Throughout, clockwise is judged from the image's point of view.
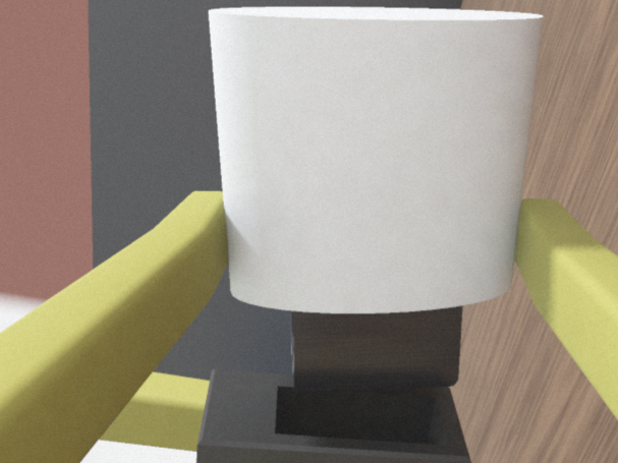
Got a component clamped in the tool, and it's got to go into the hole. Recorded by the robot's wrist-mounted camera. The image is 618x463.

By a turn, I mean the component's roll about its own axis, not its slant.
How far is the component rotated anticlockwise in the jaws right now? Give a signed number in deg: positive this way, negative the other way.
7.7
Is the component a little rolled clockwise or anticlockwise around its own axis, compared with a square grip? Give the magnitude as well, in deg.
7.7° anticlockwise
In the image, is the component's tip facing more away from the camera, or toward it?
Away
